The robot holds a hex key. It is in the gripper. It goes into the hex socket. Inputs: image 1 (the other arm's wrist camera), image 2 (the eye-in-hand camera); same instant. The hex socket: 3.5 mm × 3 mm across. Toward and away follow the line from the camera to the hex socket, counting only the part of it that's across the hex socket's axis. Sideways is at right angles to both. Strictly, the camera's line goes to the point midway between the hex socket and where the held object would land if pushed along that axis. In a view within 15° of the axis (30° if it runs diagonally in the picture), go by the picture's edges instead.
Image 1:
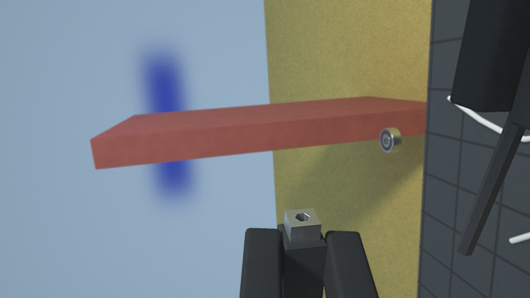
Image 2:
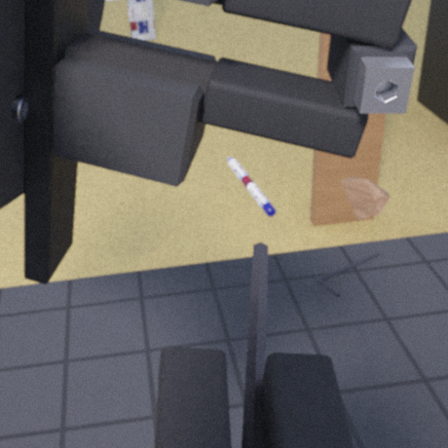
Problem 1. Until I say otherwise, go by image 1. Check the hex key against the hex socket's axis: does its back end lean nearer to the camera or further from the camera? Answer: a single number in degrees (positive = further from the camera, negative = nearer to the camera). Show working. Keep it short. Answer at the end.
If it were straight, the hex key would be seen about 56° from end-on
It's seen about 53° from end-on
Its back end leans 56 - 53 = 3° nearer to the camera, so its tip points further from the camera
Answer: -3
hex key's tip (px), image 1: (463, 251)
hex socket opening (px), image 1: (302, 217)
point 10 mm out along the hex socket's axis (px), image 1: (304, 180)
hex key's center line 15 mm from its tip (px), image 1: (488, 192)
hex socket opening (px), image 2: (386, 91)
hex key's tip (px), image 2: (260, 248)
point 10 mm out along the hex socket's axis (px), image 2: (403, 119)
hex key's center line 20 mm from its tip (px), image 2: (257, 328)
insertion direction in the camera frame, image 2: [0.09, -0.53, 0.84]
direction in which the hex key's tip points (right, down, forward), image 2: [0.17, -0.53, 0.83]
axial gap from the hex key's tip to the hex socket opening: 0.2 mm
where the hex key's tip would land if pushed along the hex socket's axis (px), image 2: (260, 247)
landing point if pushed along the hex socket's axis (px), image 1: (463, 252)
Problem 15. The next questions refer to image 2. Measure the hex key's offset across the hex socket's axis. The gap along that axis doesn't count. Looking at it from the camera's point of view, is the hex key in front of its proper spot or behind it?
behind
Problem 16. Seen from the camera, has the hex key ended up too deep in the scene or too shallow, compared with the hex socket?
Too deep
